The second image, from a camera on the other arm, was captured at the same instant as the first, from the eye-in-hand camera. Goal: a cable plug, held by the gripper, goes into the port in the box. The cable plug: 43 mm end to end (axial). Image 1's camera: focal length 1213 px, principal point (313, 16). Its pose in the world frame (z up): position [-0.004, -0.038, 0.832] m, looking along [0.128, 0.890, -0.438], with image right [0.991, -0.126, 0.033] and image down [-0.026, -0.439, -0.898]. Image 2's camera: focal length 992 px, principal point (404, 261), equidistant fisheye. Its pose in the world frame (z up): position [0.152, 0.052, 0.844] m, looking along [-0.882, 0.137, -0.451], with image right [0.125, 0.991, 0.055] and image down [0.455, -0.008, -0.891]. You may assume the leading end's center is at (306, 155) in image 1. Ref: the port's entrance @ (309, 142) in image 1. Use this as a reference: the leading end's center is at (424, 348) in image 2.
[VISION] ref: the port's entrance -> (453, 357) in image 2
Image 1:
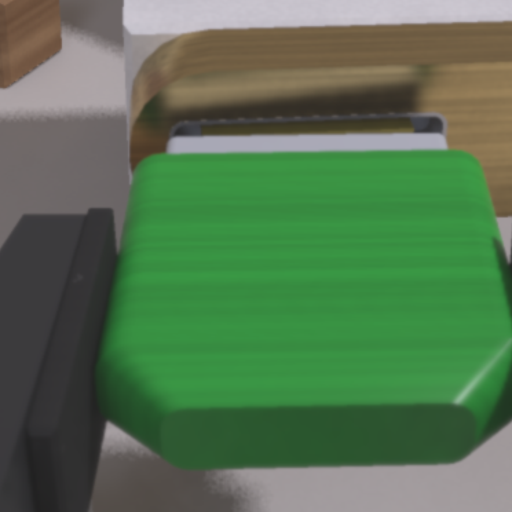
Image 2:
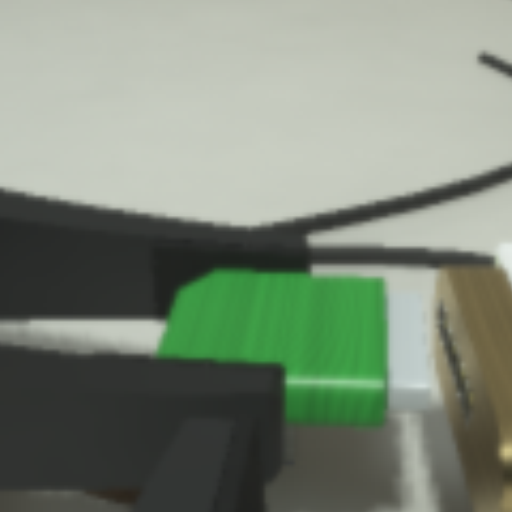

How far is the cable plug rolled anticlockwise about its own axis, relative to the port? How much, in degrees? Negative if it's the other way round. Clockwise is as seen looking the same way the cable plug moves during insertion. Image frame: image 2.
2
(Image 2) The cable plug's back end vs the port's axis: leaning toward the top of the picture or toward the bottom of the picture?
Up
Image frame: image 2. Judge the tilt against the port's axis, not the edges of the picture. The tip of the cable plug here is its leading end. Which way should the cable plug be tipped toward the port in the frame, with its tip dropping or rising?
rising
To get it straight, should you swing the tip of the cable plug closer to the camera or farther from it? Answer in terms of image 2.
farther
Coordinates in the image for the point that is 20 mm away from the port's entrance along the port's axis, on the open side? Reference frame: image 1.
(333, 244)
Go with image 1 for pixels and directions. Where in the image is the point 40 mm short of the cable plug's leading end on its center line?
(317, 410)
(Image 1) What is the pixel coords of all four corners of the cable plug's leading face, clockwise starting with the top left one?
(166, 135), (446, 131), (443, 174), (169, 178)
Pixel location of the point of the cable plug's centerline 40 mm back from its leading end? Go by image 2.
(186, 338)
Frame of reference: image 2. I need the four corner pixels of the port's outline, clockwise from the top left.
(439, 295), (472, 396), (468, 428), (437, 324)
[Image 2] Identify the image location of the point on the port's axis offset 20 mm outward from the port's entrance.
(334, 359)
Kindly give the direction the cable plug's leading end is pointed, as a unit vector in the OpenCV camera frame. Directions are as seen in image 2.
[1.00, 0.04, 0.05]
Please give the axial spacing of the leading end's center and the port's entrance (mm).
4.8 mm
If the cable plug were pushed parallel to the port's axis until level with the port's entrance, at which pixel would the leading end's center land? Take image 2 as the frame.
(452, 347)
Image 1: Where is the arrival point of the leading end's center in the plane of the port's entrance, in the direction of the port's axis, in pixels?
(302, 133)
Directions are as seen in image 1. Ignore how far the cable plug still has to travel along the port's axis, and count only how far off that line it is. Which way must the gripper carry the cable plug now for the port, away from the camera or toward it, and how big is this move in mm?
Away from the camera, 1.4 mm.
